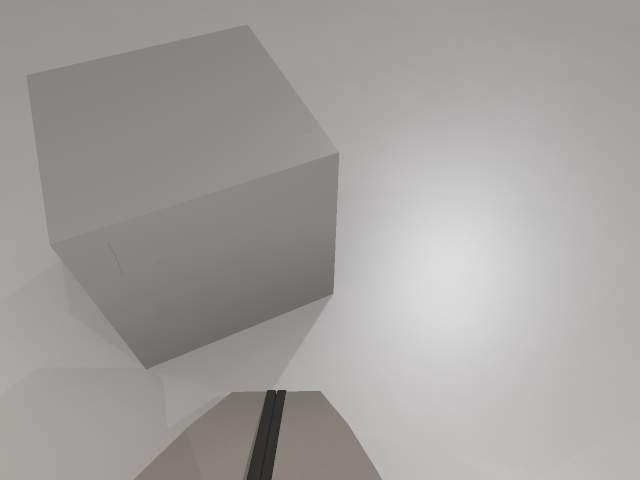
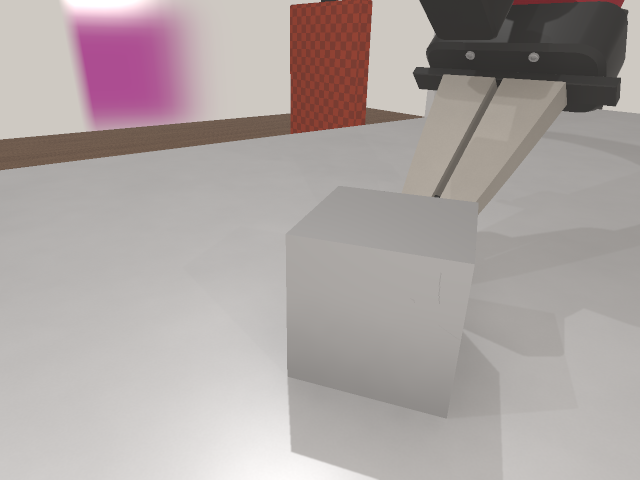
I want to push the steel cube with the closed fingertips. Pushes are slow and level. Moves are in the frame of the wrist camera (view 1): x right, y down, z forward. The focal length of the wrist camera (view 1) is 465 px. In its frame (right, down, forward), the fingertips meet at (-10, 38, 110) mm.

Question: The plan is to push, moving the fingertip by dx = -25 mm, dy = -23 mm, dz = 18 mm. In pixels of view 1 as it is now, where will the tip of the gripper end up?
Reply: (191, 294)

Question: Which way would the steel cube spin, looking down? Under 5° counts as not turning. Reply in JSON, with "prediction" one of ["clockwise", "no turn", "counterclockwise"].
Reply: {"prediction": "clockwise"}

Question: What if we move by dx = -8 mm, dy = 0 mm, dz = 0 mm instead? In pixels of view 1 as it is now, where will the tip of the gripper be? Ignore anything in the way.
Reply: (244, 400)

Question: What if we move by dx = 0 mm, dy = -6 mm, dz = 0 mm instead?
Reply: (277, 377)
